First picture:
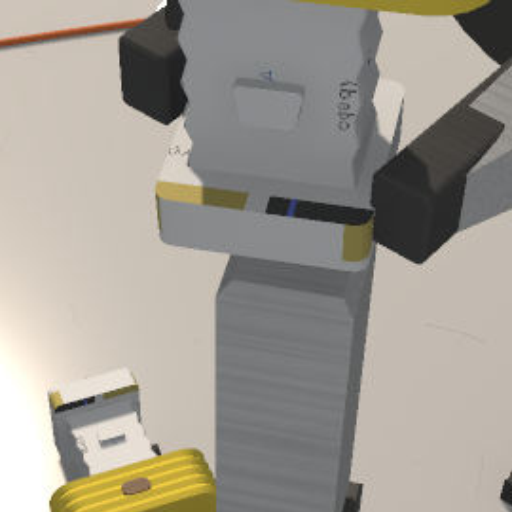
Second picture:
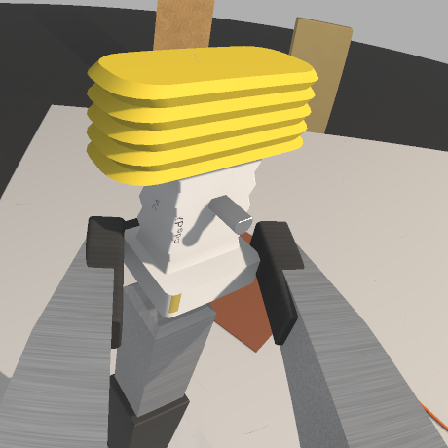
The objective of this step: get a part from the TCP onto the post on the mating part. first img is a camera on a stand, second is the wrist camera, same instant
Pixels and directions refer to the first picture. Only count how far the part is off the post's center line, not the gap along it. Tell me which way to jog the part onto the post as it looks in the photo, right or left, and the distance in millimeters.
Right, 3 millimeters

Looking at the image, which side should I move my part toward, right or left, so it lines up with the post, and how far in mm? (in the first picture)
Right, 3 mm

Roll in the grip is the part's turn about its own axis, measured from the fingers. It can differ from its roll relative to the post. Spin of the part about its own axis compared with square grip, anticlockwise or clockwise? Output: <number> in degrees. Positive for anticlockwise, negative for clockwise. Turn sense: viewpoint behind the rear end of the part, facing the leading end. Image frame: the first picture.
27

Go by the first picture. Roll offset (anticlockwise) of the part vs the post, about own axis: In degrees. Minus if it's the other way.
0

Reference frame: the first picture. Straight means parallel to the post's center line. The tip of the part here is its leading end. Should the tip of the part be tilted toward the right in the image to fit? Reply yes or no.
no

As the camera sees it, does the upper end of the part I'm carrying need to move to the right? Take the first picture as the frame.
Yes

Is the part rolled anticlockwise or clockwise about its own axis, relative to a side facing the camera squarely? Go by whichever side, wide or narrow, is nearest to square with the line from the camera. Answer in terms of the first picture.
clockwise

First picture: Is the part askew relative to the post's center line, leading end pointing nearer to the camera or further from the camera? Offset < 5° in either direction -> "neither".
neither
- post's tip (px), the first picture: (299, 251)
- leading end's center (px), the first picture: (282, 186)
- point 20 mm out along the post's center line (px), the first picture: (306, 131)
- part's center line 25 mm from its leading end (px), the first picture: (282, 25)
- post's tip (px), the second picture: (170, 296)
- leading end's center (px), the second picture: (183, 265)
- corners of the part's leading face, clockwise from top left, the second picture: (112, 247), (197, 222), (256, 281), (164, 321)
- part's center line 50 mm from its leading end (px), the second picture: (213, 79)
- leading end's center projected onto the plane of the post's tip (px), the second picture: (177, 291)
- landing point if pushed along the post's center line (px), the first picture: (279, 251)

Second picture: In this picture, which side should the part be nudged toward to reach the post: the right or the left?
It should be nudged toward the left.

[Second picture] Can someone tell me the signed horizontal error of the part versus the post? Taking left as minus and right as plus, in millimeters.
+2 mm

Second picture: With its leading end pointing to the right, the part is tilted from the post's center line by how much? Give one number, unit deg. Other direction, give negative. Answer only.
2

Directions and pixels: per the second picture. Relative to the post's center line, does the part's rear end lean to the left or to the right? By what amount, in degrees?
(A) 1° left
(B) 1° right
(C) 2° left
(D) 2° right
C
